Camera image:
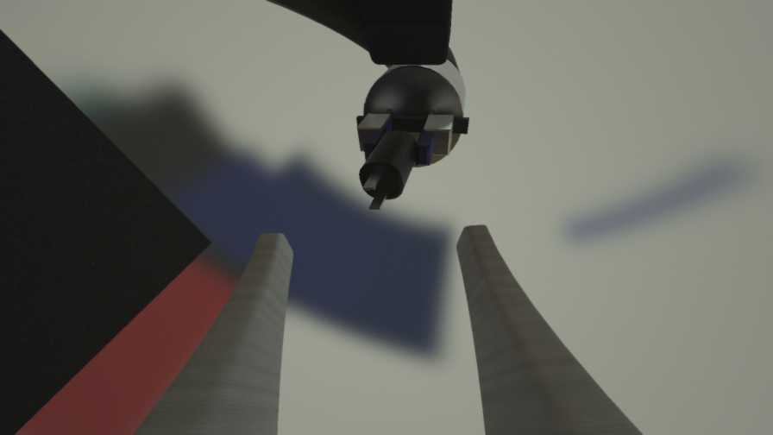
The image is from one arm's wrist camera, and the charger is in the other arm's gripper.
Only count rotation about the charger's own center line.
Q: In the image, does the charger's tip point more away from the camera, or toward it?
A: toward
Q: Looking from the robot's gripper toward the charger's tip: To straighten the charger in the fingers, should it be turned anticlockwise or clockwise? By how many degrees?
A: anticlockwise, 8°
